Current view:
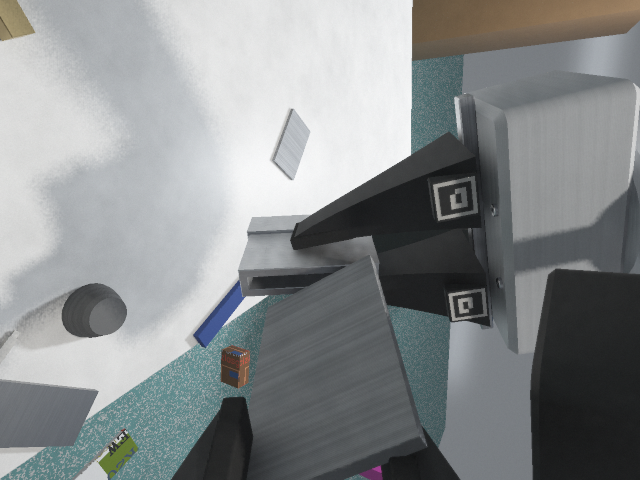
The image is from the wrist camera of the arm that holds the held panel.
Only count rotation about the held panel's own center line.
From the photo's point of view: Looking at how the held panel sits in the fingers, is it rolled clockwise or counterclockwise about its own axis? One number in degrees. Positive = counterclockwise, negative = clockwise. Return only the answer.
28
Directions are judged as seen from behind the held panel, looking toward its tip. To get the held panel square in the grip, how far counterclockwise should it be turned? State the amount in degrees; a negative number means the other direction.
-28
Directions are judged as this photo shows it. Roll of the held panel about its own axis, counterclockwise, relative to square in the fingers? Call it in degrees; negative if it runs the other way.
28
